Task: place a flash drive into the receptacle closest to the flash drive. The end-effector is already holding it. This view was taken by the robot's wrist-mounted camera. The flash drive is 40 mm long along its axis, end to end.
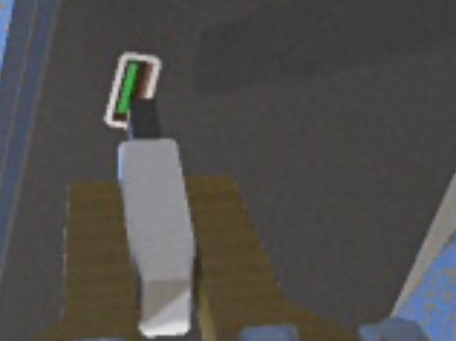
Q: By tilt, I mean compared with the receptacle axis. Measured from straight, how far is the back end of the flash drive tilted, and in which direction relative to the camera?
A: 4°, away from the camera
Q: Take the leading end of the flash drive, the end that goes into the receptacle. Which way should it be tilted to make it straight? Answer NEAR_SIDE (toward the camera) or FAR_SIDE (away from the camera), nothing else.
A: FAR_SIDE
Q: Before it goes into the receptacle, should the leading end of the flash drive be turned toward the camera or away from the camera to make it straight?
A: away
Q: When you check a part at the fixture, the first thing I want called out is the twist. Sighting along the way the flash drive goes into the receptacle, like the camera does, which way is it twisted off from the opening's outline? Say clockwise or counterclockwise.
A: counterclockwise
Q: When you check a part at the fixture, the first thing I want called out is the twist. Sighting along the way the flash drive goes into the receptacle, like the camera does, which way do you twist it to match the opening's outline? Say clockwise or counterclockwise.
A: clockwise
